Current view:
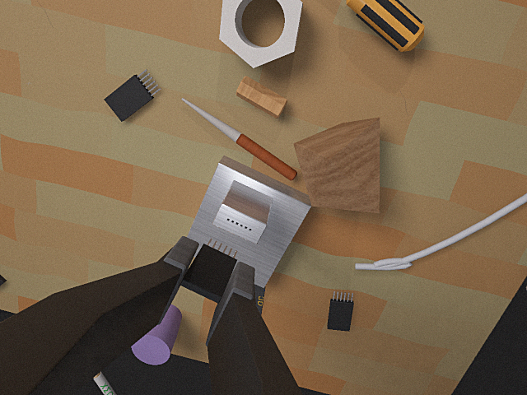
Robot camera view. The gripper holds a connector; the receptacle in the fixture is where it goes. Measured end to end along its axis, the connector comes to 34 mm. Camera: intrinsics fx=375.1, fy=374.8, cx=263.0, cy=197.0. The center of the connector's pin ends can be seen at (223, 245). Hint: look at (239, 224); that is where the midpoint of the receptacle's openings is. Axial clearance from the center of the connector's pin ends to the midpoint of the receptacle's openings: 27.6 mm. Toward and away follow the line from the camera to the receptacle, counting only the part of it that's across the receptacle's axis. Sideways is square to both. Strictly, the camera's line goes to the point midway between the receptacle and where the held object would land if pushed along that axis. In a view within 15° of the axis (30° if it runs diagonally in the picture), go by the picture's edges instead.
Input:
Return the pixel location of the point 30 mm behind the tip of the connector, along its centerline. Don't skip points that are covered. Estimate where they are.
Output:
(203, 285)
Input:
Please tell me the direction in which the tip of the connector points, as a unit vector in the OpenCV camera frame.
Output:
[0.17, -0.40, 0.90]
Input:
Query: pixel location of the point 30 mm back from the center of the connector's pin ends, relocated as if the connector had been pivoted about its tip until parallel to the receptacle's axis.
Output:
(207, 285)
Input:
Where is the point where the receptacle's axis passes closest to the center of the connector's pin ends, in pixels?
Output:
(229, 252)
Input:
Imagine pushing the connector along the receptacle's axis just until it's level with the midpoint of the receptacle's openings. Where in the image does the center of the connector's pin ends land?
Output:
(234, 218)
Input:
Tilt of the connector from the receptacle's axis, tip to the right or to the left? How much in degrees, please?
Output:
Right, 3 degrees
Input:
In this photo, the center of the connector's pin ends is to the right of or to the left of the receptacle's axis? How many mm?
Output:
Left, 3.4 mm
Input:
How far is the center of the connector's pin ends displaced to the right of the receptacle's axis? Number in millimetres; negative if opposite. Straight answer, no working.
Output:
-3.4
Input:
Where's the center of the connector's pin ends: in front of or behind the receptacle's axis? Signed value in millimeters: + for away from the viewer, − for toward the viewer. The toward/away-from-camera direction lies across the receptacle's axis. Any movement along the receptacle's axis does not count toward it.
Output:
-2.9
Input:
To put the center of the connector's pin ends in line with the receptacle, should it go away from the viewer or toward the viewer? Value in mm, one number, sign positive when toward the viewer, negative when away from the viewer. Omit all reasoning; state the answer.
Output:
-2.9
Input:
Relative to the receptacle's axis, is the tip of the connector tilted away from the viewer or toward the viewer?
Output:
Toward
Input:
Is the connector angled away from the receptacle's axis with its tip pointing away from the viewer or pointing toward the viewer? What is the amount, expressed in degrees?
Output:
Toward, 2 degrees
